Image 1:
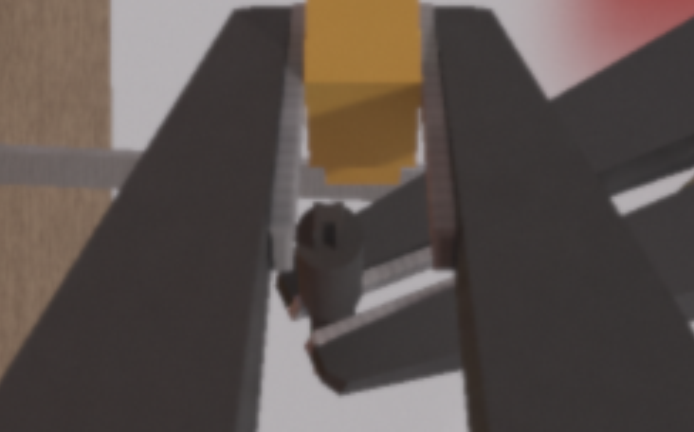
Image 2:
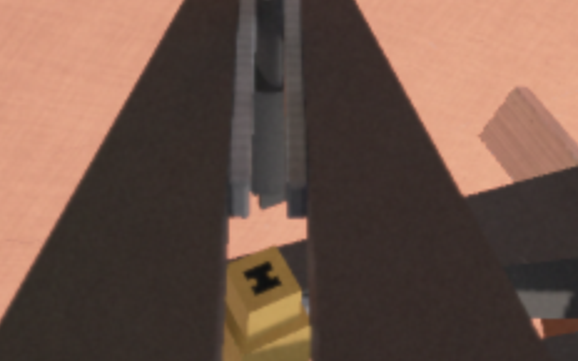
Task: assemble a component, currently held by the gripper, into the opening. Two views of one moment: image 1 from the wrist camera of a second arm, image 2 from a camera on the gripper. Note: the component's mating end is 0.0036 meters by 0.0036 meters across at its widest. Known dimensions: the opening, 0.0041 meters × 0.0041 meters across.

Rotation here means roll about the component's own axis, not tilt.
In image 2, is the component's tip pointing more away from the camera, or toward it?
away
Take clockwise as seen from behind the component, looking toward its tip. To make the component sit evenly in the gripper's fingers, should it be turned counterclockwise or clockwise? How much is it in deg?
25 deg clockwise
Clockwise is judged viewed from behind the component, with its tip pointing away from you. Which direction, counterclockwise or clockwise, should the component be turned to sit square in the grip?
clockwise
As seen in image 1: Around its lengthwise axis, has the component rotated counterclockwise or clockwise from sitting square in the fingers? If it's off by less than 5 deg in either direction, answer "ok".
clockwise
